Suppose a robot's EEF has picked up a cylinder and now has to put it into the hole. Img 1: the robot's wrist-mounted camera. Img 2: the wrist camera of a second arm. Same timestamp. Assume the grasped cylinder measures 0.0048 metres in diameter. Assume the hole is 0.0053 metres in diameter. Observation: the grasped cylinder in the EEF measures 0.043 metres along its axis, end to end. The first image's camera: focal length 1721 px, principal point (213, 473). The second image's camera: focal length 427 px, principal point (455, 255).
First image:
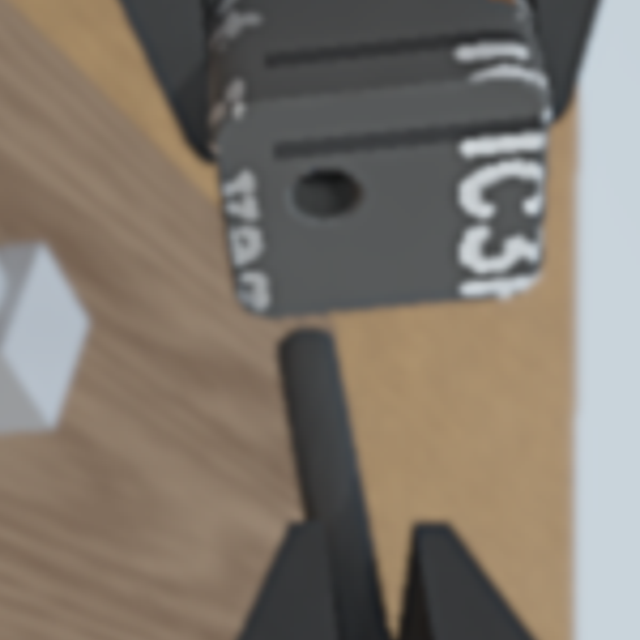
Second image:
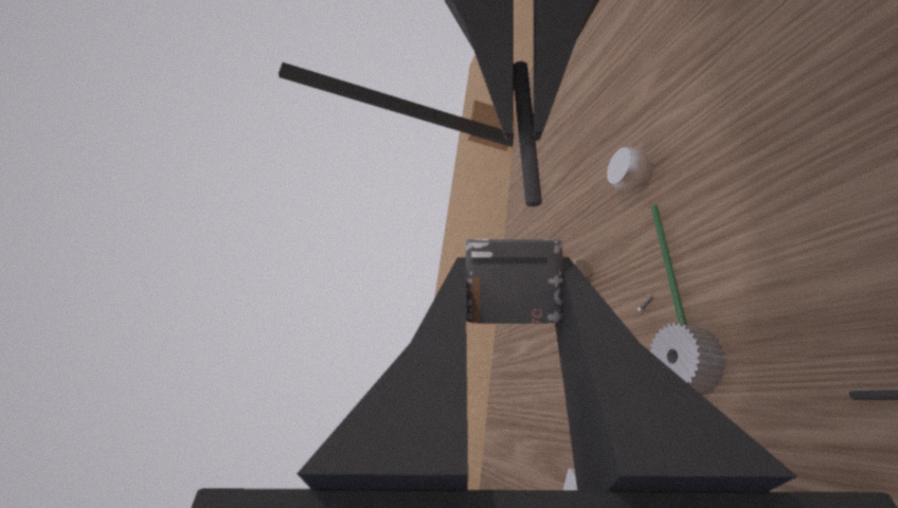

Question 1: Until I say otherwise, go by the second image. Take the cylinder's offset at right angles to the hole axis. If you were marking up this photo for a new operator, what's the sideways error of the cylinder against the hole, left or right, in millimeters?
Right, 1.7 mm
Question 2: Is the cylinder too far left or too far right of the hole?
right
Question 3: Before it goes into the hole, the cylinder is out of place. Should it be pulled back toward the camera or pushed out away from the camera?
Pulled back
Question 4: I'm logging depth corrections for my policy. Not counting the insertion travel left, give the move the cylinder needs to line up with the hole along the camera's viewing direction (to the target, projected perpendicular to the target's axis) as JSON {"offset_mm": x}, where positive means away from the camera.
{"offset_mm": -5.7}
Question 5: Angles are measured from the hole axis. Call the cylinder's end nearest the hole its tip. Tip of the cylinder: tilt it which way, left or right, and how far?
6° to the left
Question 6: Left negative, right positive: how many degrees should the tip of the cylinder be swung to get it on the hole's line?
-6°
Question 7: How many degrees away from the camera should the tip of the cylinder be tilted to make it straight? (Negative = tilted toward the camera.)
7°
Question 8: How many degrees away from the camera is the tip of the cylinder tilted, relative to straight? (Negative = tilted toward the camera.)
-7°
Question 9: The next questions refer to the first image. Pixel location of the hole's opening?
(325, 197)
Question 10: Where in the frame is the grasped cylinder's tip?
(304, 338)
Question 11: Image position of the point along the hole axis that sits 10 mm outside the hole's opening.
(333, 289)
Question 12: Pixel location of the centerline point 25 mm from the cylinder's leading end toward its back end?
(356, 631)
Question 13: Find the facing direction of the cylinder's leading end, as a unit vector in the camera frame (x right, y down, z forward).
[-0.12, -0.85, 0.51]
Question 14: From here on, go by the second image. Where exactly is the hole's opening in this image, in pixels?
(527, 239)
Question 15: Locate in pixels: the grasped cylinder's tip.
(534, 205)
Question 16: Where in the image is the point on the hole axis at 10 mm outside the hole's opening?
(527, 203)
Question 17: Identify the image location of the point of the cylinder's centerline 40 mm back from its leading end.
(520, 73)
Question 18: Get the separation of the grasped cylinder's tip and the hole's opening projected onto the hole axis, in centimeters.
0.97 cm
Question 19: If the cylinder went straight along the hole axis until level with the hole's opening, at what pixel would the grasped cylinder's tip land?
(533, 239)
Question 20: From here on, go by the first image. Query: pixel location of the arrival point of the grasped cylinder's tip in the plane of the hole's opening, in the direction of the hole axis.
(297, 250)
